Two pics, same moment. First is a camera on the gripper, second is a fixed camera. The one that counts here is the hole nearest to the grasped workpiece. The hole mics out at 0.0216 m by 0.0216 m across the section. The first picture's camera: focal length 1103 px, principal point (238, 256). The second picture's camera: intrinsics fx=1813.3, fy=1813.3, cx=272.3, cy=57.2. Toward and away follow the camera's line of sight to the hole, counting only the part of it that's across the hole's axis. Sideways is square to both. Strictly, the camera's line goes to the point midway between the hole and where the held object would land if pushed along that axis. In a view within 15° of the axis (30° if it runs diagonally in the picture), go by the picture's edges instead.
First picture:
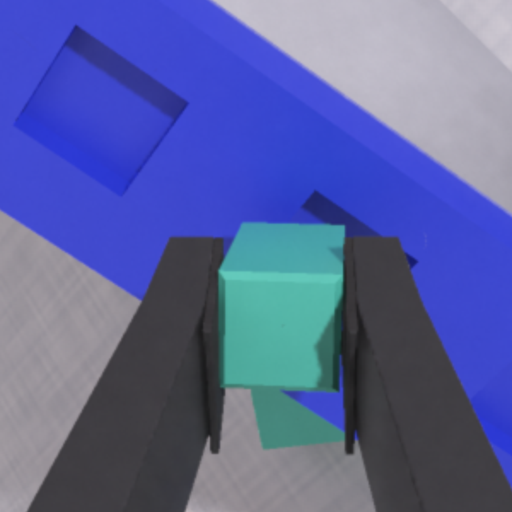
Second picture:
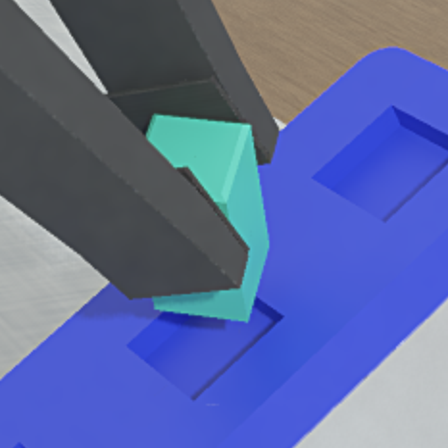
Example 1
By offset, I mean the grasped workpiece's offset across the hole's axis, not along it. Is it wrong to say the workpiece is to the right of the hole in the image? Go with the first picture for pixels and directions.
Yes

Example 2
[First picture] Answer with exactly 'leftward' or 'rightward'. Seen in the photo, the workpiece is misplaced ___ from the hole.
leftward

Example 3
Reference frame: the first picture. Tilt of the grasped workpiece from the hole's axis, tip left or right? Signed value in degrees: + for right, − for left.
-0.1

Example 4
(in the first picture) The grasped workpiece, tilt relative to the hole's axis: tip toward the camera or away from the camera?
away

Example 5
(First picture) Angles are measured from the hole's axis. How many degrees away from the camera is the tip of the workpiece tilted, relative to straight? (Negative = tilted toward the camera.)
16.8°

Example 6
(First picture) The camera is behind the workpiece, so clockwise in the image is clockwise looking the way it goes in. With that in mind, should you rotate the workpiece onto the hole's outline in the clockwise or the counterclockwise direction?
Rotate it in the clockwise direction.

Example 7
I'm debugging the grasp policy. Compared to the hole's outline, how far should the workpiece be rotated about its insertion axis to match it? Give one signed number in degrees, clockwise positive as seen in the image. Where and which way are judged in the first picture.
35.9°

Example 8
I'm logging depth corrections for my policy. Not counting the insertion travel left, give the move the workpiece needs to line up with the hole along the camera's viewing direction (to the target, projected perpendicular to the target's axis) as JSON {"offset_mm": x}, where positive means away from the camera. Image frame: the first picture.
{"offset_mm": 3}
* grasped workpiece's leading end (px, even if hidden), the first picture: (293, 272)
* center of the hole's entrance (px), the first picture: (328, 269)
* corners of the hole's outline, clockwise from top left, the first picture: (315, 189), (418, 261), (341, 343), (241, 277)
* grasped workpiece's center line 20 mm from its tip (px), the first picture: (285, 305)
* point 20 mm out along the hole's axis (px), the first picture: (319, 334)
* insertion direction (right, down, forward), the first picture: [0.14, -0.50, 0.86]
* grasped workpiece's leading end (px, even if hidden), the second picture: (213, 280)
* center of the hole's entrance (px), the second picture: (203, 331)
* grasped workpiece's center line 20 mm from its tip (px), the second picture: (199, 209)
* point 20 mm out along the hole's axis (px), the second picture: (158, 257)
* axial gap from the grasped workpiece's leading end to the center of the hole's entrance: 7 mm
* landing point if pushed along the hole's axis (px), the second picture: (229, 306)
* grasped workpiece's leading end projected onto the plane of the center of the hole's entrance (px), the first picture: (297, 250)

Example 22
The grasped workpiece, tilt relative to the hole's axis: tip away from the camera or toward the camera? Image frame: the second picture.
away
